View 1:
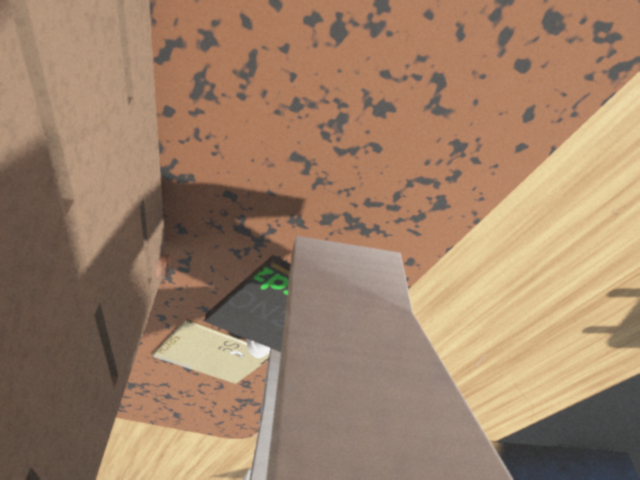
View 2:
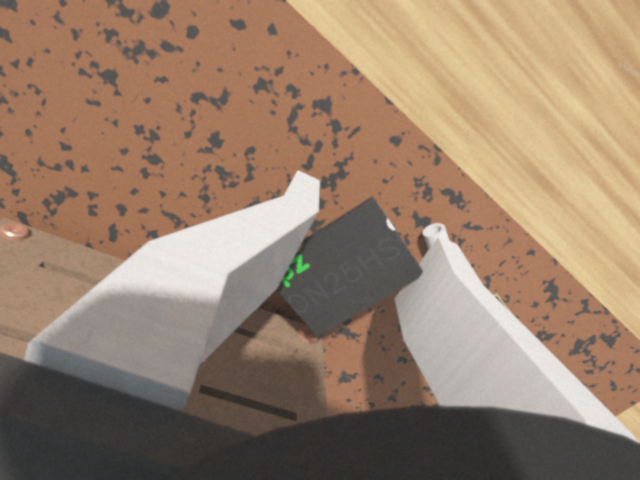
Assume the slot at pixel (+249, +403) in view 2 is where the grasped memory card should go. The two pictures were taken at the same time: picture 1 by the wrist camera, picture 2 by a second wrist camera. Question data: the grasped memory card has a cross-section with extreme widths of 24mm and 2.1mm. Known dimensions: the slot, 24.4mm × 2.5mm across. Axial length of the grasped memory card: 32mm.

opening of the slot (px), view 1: (107, 349)
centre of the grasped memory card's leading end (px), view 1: (236, 289)
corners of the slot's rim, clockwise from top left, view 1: (100, 301), (118, 376), (114, 388), (94, 315)
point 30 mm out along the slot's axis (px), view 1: (285, 369)
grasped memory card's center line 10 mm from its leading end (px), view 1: (276, 308)
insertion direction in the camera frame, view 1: [-0.98, -0.15, -0.14]
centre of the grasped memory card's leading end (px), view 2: (289, 302)
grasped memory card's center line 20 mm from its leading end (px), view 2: (356, 262)
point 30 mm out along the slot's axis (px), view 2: (304, 310)
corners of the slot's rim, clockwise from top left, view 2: (200, 384), (296, 413), (296, 421), (198, 392)
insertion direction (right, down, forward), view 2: [-0.45, 0.79, 0.42]
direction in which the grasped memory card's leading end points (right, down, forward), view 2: [-0.83, 0.52, 0.21]
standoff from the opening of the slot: 19 mm
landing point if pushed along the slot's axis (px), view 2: (260, 355)
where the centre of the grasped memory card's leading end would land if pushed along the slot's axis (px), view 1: (137, 276)

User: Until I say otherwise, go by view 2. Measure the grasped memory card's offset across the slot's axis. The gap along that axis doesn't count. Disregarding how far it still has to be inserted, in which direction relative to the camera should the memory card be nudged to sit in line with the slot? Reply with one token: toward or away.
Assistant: toward

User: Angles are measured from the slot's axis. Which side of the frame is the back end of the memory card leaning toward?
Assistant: Right

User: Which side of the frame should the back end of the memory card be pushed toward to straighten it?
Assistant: Left

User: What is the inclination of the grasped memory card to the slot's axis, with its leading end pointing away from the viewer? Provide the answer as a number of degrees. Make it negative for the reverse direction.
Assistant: -11

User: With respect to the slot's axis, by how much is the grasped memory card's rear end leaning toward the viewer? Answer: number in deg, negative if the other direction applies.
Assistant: -11

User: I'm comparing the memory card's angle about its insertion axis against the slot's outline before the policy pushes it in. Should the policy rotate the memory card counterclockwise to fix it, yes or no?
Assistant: Yes.

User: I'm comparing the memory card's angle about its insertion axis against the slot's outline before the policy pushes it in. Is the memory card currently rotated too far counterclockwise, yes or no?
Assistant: No.
